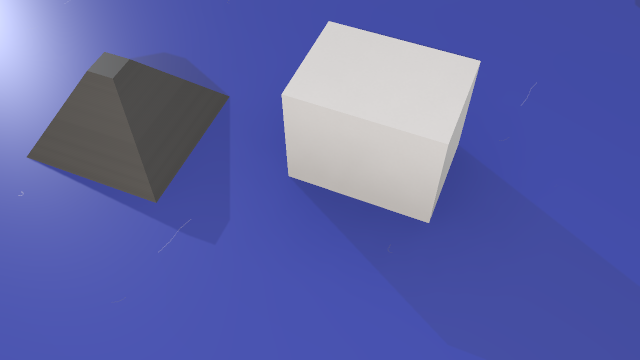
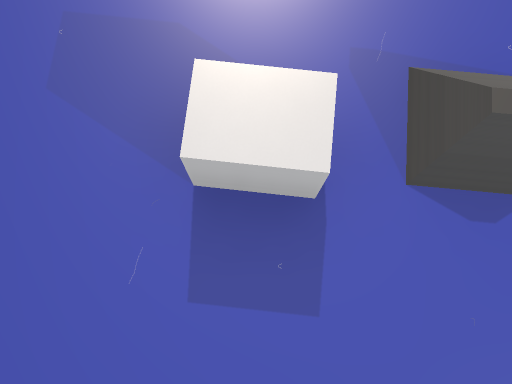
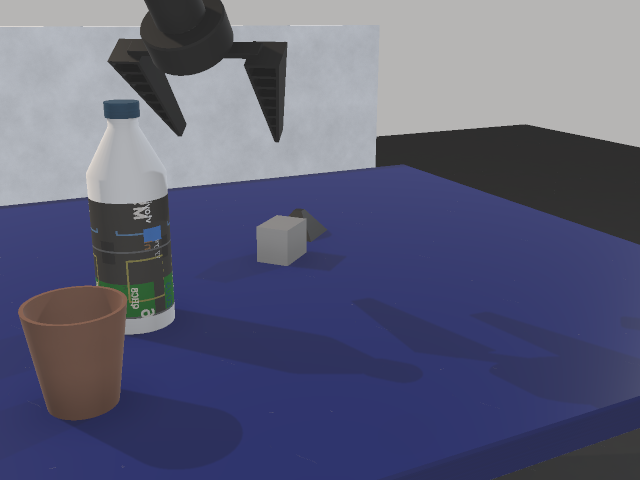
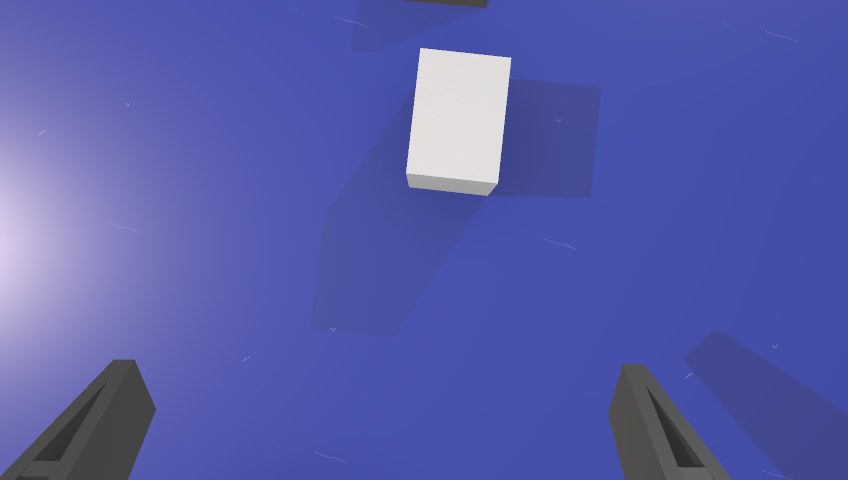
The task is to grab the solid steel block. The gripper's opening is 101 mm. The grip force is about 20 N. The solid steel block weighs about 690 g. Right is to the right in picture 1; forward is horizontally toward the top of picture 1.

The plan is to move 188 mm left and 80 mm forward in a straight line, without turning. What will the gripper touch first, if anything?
Nothing
